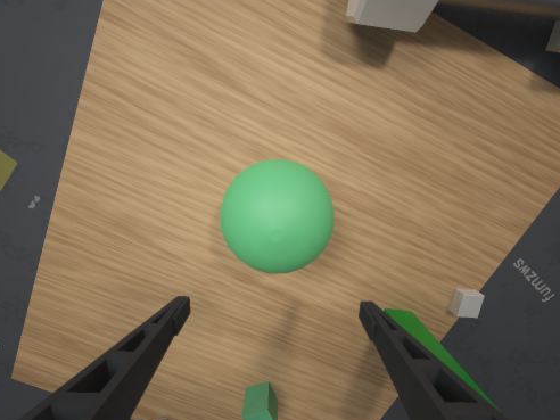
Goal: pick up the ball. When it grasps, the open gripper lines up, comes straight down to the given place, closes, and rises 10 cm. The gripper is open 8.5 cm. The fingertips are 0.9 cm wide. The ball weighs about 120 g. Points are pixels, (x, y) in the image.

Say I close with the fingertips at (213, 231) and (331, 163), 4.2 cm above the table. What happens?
It's held firmly, and lifts cleanly.
